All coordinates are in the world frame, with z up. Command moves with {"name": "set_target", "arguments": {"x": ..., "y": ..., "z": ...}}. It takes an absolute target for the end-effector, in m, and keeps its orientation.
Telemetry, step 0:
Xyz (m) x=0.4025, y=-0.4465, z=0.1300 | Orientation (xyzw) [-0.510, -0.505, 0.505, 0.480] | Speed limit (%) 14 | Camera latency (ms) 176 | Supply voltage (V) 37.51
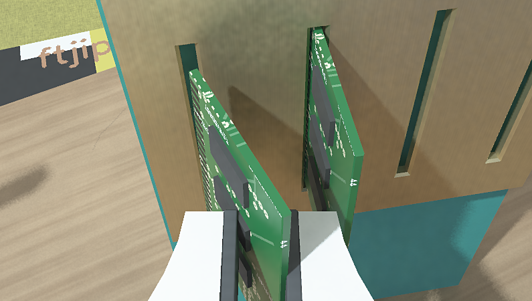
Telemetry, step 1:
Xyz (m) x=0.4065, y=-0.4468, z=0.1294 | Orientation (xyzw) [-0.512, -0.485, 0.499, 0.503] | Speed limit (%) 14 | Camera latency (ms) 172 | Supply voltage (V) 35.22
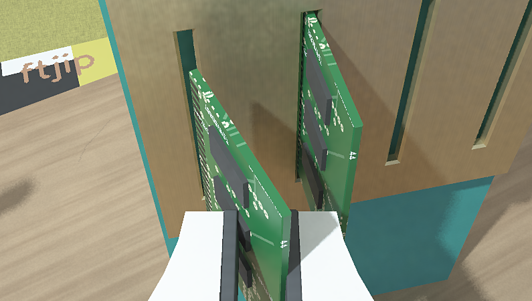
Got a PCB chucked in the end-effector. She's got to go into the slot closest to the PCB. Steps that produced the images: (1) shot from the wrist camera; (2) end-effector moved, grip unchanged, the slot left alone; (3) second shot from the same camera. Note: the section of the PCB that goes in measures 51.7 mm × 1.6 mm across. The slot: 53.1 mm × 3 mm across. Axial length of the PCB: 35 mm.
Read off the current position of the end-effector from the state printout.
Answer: x=0.4065, y=-0.4468, z=0.1294
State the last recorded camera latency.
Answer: 172 ms
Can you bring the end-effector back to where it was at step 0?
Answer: {"name": "set_target", "arguments": {"x": 0.4025, "y": -0.4465, "z": 0.1300}}
